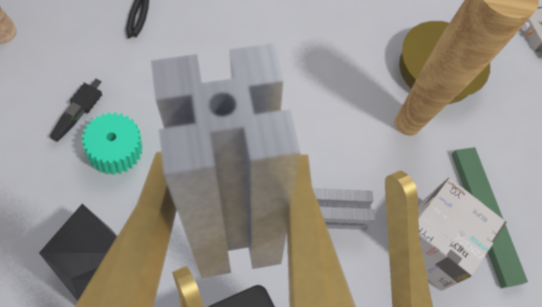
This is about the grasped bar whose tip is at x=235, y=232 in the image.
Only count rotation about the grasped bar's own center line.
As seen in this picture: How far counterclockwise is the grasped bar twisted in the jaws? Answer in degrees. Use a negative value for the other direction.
12
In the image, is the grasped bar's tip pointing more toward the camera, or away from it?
away
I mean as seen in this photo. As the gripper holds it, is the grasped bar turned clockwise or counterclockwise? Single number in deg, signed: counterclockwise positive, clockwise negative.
12
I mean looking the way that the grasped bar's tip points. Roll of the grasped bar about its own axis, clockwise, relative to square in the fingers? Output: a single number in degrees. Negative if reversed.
-12
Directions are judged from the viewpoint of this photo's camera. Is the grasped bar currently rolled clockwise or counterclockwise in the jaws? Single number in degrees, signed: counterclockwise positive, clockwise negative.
12
